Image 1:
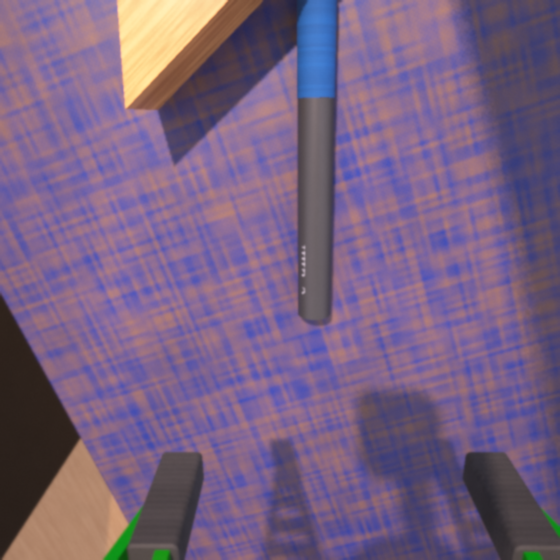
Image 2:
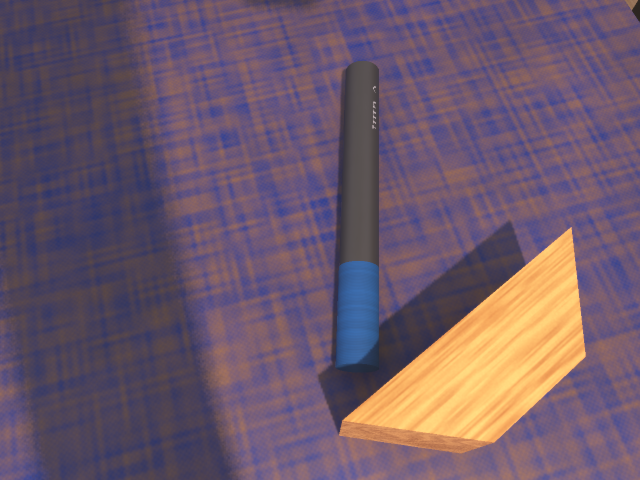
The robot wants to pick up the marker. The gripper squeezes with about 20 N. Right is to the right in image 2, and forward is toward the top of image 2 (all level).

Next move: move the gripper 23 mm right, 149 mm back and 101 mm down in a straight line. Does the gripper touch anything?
Yes
